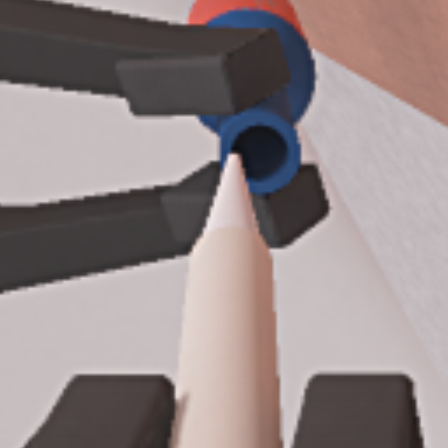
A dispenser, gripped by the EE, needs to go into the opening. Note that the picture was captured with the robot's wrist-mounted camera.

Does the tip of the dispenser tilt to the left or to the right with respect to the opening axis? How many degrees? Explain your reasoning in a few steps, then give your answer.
Tip at [234, 158]
50 mm back along its center line: [231, 256]
If it were straight, that would be at [239, 244]
The difference has a component of 8.4 px to the left
At about 8.31 px/mm, that's 8.4 / 8.31 = 1.0 mm
Its rear end leans asin(1.0 / 50) = 1° that way, so its tip points to the right
Final answer: Right, 1°
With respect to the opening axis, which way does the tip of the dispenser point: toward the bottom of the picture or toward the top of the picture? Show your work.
Tip at [234, 158]
50 mm back along its center line: [231, 256]
If it were straight, that would be at [239, 244]
The difference has a component of 12.2 px toward the bottom of the picture
At about 7.97 px/mm, that's 12.2 / 7.97 = 1.5 mm
Its rear end leans asin(1.5 / 50) = 2° that way, so its tip points toward the top of the picture
Final answer: Up
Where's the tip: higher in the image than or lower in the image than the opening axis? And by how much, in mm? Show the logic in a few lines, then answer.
Tip at [234, 158], opening at [259, 153]
Gap along the axis ≈ 4.7 mm
Pushed straight in, it lands at [233, 152]
Its miss has a component of 1.4 px toward the top of the picture
Scale that way ≈ 6.42 px/mm
Offset = 1.4 / 6.42 = 0.2 mm
Final answer: Higher, 0.2 mm
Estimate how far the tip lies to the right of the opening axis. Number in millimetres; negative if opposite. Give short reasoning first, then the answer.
Tip at [234, 158], opening at [259, 153]
Gap along the axis ≈ 4.7 mm
Pushed straight in, it lands at [233, 152]
Its miss has a component of 26.2 px to the left
Scale that way ≈ 6.57 px/mm
Offset = 26.2 / 6.57 = 4.0 mm
Final answer: -4.0
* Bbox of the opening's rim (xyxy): [230, 124, 288, 181]
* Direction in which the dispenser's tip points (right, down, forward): [-0.11, -0.32, 0.94]
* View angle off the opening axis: 12°
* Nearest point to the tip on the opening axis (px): [260, 159]
